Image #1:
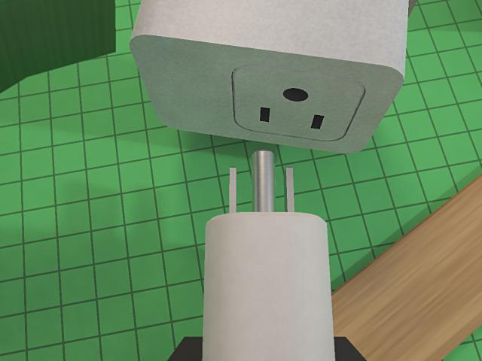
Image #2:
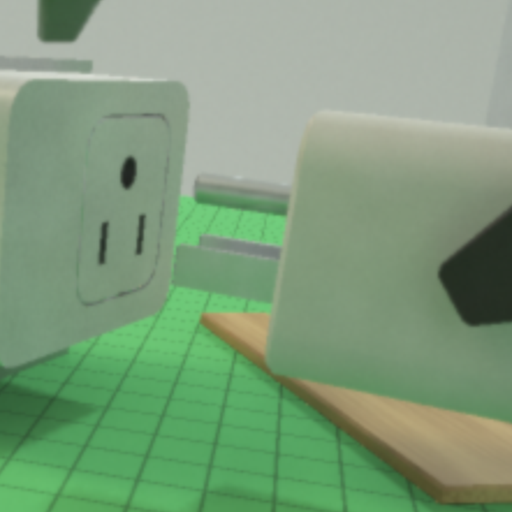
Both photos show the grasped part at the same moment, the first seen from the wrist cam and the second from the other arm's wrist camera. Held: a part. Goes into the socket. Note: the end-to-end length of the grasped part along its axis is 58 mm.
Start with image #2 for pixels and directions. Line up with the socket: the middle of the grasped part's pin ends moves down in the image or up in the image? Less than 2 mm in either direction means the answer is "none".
none
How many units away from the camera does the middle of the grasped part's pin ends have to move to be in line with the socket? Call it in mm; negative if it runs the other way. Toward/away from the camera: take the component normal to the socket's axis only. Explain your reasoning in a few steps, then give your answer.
Image #2: leading end at [191, 225], socket at [125, 208]
Image #1: leading end at [261, 162], socket at [292, 108]
Let g be the gap along the axis, d the offset away from image #2's camera, and s the offset downward in image #2
s ≈ 1.0 mm
In image #2 it looks 10.5 mm out along the axis: 0.88 g + 0.47 d = 10.5
In image #1 it looks -5.1 mm across the axis (right is positive): 0.98 d - 0.19 s = -5.1
Solving: g = 14.6 mm, d = -5.0 mm
Final answer: 5.0
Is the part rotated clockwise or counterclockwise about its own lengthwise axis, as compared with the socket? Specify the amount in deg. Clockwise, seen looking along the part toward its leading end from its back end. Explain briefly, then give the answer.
Across its leading end, its midline runs from [184, 277] to [199, 172]
Matched to the socket, that would run from [184, 277] to [198, 172]
So it's rolled about 1° clockwise
Final answer: 1 degree clockwise
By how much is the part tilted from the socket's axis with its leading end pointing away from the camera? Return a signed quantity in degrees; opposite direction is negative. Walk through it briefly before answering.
If it were straight, the part would be seen about 66° from end-on
It's seen about 75° from end-on
Its back end leans 75 - 66 = 9° away from the camera, so its leading end points towards the camera
Final answer: -9
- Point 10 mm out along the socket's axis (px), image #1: [287, 147]
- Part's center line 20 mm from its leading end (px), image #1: [263, 253]
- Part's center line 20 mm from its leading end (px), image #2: [323, 246]
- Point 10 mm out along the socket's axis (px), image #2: [179, 217]
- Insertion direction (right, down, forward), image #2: [-0.81, -0.22, 0.54]
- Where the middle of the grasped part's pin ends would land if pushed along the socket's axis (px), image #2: [109, 212]
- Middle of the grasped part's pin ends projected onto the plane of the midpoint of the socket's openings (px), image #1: [270, 105]
